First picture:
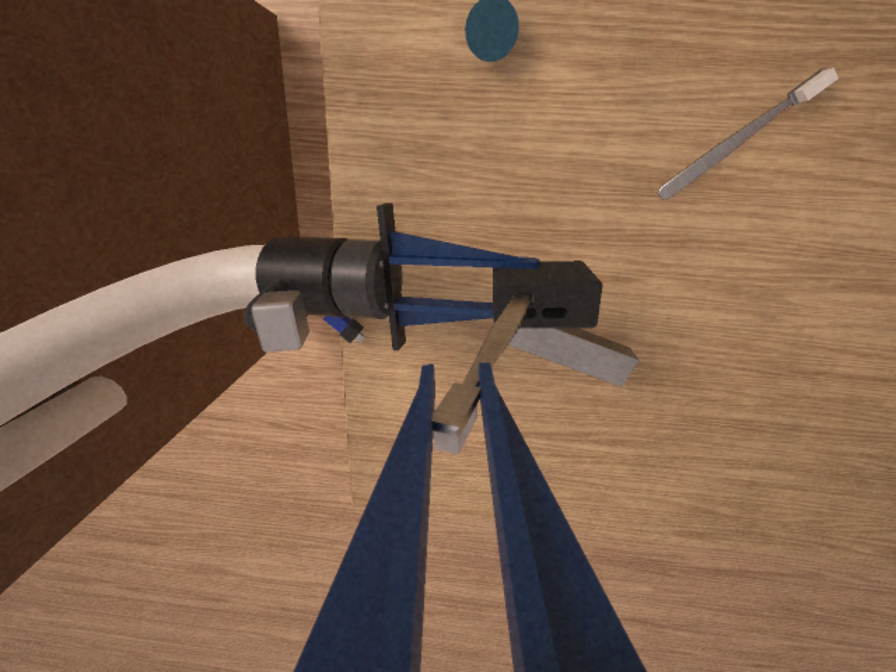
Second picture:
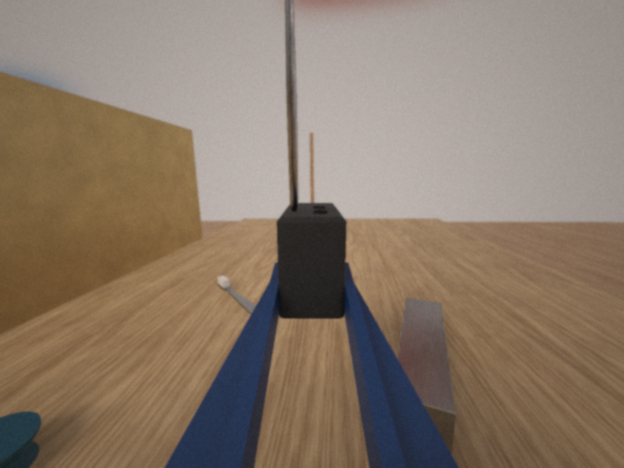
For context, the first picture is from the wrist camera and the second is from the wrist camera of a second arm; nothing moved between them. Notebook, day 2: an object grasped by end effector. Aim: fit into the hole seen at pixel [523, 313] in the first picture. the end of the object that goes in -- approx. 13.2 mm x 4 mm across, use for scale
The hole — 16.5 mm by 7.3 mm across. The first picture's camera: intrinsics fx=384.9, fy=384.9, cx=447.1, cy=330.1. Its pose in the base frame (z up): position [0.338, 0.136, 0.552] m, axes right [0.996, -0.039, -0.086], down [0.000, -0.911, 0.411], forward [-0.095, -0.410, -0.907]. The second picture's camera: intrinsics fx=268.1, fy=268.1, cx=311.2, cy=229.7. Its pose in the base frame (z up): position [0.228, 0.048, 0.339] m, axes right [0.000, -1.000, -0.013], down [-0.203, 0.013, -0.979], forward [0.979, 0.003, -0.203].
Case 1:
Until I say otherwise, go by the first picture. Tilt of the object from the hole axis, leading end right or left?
right
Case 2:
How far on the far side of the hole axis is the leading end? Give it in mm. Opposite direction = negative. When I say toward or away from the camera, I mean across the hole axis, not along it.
-12.4
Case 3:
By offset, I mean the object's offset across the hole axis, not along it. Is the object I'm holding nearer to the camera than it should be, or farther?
It's nearer than it should be.
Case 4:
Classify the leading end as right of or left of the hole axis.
right
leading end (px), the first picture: [525, 294]
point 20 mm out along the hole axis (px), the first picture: [526, 326]
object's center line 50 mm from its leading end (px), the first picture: [505, 327]
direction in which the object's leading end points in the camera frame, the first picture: [0.37, -0.41, 0.83]
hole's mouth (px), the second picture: [320, 211]
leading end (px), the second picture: [294, 208]
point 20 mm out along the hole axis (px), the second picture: [320, 171]
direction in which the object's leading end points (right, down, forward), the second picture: [-0.01, 0.88, 0.48]
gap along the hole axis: 1.7 mm
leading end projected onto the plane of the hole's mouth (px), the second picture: [294, 211]
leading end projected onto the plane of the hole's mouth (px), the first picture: [525, 293]
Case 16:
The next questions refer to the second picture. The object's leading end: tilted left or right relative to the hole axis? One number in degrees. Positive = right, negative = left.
0
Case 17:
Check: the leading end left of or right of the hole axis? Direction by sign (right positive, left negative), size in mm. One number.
-13.1
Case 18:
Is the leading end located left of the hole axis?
yes
